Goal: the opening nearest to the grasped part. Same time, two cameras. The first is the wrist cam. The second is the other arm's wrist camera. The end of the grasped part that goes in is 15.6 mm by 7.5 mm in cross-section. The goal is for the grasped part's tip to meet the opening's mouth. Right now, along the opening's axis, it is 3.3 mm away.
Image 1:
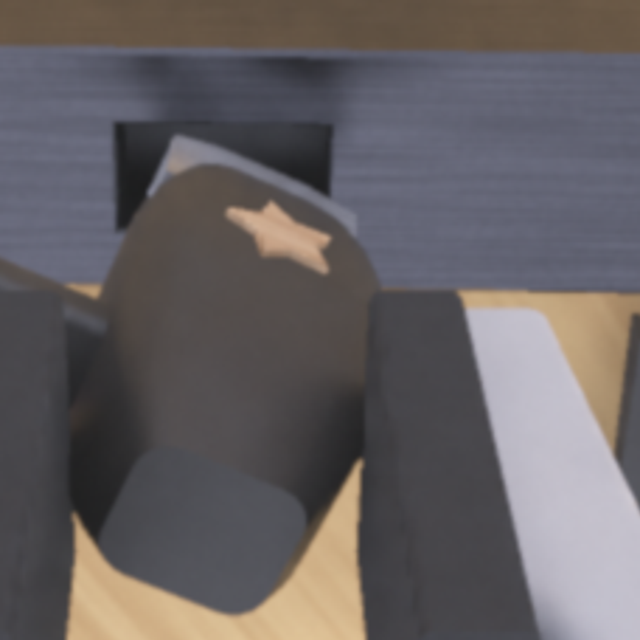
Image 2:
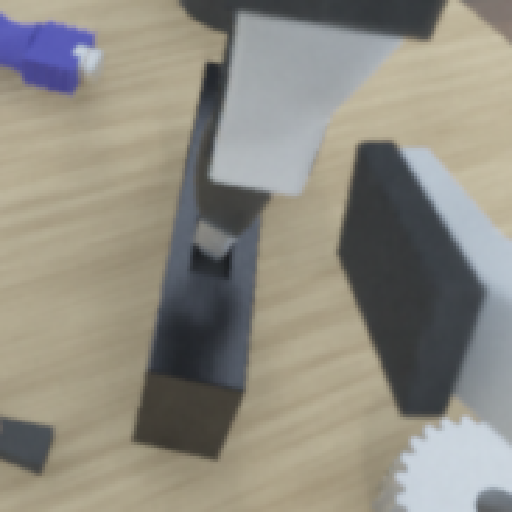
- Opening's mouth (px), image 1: (222, 179)
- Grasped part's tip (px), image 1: (251, 185)
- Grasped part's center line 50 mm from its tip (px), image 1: (203, 518)
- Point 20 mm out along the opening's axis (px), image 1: (214, 289)
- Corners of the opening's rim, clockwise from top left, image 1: (114, 123), (330, 126), (326, 233), (118, 230)
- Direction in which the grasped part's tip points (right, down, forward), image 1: [0.07, -0.52, 0.85]
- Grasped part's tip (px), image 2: (218, 246)
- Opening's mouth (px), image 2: (213, 246)
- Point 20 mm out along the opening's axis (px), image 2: (228, 190)
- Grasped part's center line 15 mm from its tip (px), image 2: (231, 203)
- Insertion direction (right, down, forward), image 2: [-0.08, 0.66, 0.75]
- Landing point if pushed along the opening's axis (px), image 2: (216, 255)
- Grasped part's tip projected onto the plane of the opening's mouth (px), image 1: (252, 168)
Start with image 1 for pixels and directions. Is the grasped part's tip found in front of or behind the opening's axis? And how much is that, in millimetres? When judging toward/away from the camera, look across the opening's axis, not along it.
In front, 1.1 mm
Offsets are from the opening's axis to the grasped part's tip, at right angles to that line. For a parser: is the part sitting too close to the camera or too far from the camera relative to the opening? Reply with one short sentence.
It is too close to the camera.
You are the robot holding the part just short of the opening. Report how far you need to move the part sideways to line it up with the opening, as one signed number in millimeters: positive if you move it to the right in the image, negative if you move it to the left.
-2.4 mm
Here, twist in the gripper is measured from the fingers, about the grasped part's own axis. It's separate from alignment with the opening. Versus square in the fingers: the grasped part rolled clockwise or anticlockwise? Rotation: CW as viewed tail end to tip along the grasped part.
Clockwise
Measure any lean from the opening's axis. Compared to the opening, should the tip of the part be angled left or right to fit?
Left.
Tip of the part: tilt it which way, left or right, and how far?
2° to the left
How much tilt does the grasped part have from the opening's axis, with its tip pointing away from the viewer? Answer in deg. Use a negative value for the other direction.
1
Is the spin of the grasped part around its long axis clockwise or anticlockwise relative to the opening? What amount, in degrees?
Clockwise, 24 degrees
